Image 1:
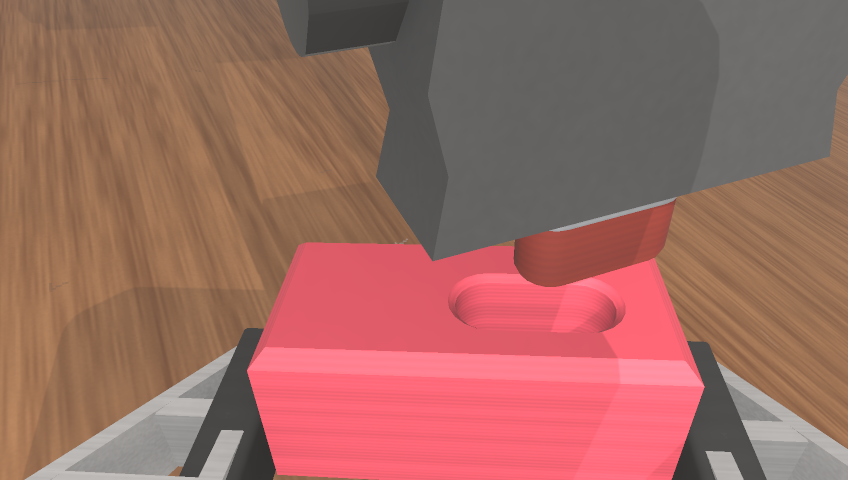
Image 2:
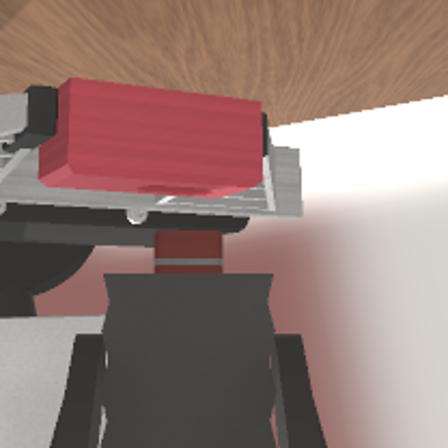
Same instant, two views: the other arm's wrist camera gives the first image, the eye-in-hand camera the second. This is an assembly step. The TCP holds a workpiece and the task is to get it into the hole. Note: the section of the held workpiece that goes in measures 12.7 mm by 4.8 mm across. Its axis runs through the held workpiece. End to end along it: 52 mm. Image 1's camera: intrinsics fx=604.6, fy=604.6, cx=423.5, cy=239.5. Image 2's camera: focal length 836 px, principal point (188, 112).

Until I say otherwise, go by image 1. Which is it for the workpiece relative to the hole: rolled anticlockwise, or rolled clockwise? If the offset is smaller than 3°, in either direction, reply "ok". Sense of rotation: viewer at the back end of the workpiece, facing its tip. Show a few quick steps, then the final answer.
Across its tip, its midline runs from (521, 274) to (652, 237)
Matched to the hole, that would run from (512, 254) to (668, 257)
So it's rolled about 26° anticlockwise
=> anticlockwise

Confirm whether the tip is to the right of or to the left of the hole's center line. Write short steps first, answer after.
Tip at (589, 255), hole at (535, 301)
Gap along the axis ≈ 7.1 mm
Pushed straight in, it lands at (578, 322)
Its miss has a component of 45.7 px to the right
Scale that way ≈ 11.84 px/mm
Offset = 45.7 / 11.84 = 3.9 mm
=> right
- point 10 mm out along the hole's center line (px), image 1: (545, 206)
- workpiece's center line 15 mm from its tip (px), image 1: (619, 67)
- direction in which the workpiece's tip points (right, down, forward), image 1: [0.03, 0.81, 0.58]
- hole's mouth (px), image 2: (177, 190)
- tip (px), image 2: (188, 231)
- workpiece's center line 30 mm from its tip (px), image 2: (188, 402)
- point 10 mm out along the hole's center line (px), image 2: (177, 245)
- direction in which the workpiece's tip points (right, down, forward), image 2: [0.00, -0.97, 0.24]
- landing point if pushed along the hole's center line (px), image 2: (188, 193)
